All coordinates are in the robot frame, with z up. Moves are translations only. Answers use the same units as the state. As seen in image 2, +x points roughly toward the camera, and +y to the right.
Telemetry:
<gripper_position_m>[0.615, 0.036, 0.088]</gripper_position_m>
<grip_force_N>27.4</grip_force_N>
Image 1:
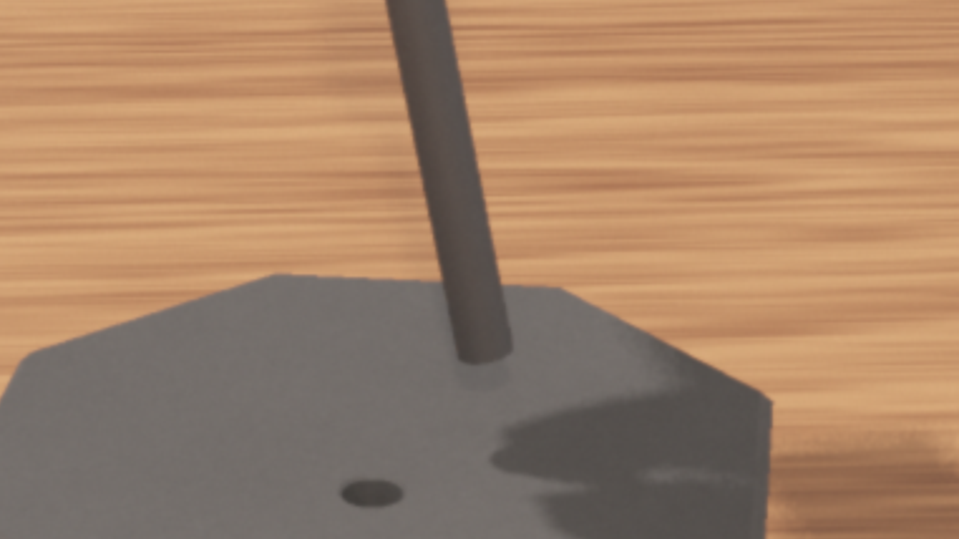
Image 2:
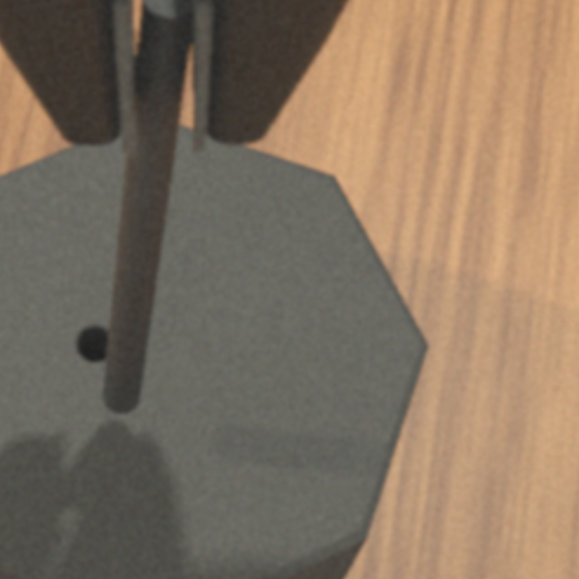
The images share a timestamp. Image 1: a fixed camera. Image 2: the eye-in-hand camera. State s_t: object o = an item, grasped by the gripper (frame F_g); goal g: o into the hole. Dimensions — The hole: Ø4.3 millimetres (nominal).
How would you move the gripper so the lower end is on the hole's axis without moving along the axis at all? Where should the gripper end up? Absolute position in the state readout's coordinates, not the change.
[0.606, 0.033, 0.088]

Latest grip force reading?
27.4 N

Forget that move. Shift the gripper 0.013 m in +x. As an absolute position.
[0.628, 0.036, 0.088]
